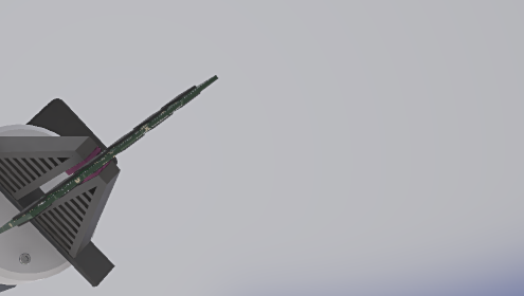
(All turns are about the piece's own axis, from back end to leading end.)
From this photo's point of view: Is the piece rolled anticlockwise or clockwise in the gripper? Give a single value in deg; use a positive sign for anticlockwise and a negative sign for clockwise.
-9
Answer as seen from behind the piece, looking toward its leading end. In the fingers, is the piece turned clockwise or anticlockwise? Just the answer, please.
Anticlockwise
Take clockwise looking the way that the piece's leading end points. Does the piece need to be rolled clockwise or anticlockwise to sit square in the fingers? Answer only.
Clockwise
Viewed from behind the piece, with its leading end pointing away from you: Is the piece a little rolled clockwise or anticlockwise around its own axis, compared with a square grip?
Anticlockwise
